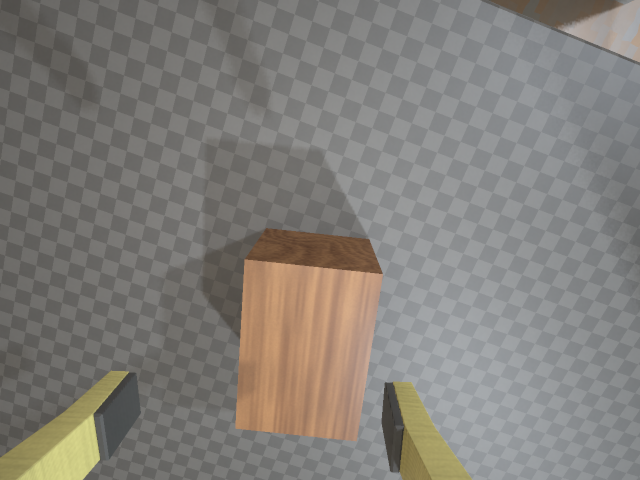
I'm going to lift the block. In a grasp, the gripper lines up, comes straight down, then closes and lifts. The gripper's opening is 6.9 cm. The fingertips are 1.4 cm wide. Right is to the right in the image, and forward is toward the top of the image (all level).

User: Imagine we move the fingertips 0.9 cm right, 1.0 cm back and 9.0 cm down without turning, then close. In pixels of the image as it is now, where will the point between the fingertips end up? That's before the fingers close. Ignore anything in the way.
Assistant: (309, 298)

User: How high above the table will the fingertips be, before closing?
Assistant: 1.2 cm

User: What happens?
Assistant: It's held firmly, and lifts cleanly.

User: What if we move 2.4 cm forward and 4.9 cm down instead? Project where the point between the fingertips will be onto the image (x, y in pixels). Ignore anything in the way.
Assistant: (279, 261)

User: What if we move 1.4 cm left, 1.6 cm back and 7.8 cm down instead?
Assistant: (260, 319)

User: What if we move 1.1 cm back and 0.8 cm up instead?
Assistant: (257, 451)

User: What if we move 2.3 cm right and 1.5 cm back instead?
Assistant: (340, 442)

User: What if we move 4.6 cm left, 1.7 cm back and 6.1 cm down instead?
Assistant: (184, 337)
